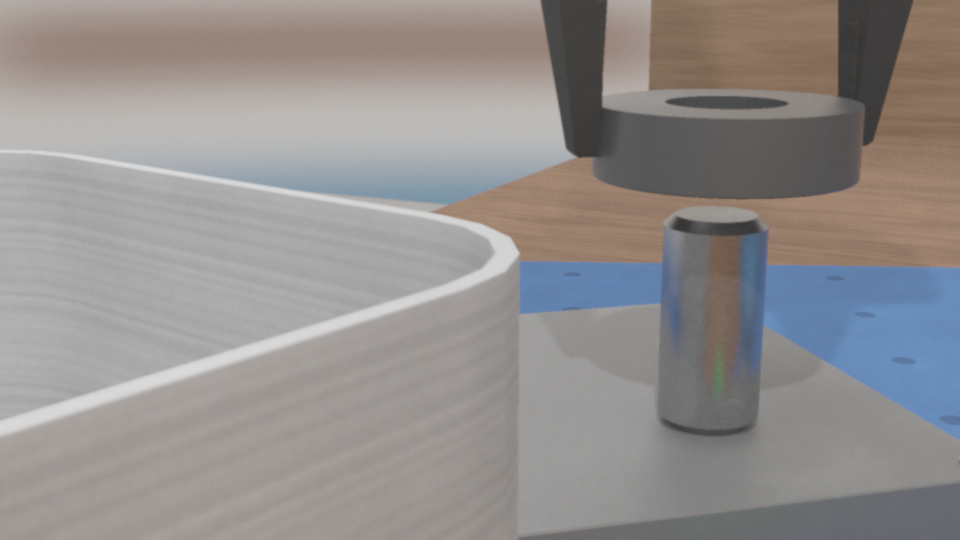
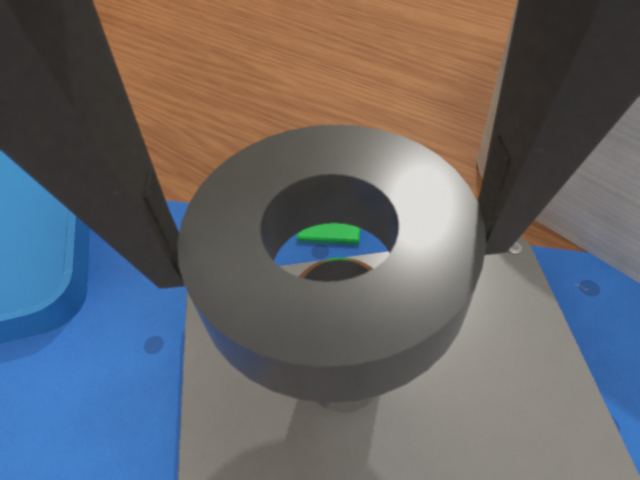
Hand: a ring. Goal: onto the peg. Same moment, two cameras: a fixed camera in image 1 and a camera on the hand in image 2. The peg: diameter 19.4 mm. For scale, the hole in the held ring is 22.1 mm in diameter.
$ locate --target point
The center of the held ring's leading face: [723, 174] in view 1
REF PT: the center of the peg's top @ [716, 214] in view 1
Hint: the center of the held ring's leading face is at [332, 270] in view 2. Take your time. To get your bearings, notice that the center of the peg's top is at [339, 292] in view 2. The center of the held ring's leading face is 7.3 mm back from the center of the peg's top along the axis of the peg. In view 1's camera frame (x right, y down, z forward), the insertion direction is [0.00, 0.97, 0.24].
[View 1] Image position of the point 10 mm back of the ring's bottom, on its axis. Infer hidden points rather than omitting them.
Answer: [725, 120]

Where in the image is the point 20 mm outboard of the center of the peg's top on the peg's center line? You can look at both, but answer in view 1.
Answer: [721, 106]

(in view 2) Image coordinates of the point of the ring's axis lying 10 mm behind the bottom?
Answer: [330, 236]

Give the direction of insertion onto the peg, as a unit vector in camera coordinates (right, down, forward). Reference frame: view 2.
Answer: [0.06, 0.61, 0.79]

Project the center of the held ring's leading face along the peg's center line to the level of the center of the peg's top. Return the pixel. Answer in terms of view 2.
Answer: [333, 292]

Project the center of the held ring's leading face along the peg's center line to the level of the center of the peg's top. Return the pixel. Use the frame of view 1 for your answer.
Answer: [721, 213]

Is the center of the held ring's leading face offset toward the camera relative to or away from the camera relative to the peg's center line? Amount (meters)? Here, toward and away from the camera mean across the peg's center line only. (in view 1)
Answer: Away, 0.0003 m

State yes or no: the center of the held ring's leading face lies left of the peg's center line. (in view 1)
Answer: No

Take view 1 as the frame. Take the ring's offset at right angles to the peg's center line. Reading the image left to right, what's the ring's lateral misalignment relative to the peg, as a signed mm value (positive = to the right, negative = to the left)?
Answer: +0.9 mm
